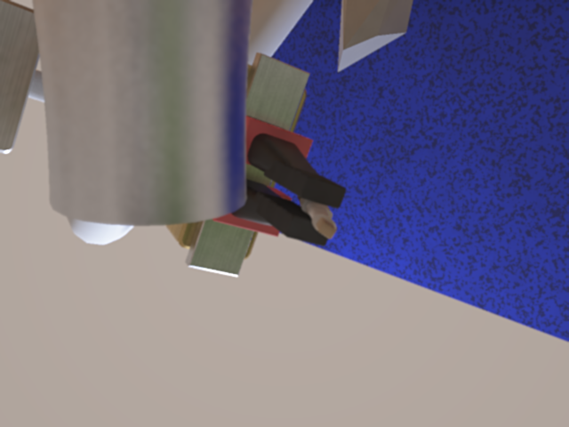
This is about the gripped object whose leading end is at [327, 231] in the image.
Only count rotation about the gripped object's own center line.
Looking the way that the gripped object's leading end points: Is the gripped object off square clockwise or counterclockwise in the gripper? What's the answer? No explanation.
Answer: Counterclockwise

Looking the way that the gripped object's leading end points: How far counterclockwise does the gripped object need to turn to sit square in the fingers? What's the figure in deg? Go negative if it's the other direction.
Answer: -14

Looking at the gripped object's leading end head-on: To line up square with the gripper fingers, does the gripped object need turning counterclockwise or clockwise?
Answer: Counterclockwise

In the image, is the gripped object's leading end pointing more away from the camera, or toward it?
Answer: Toward

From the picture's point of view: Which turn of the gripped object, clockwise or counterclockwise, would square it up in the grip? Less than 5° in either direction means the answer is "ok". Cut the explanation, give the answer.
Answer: Counterclockwise
